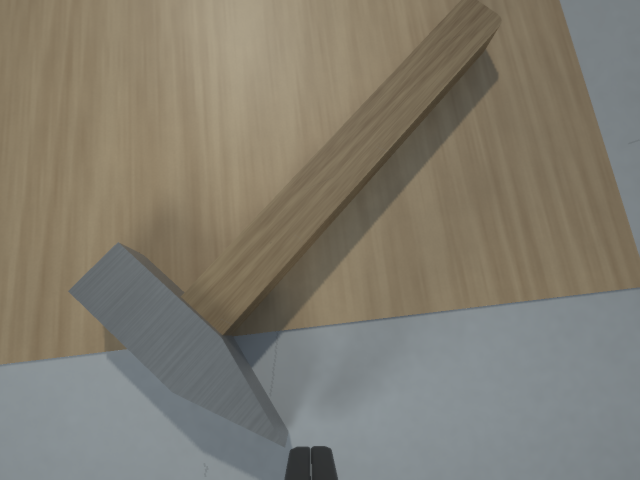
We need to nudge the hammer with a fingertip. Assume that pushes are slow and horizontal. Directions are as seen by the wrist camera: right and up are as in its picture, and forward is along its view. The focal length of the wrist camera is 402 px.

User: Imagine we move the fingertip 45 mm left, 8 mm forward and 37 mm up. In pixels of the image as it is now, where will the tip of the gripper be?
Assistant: [174, 326]

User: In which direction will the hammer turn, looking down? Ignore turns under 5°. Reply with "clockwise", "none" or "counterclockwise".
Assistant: clockwise
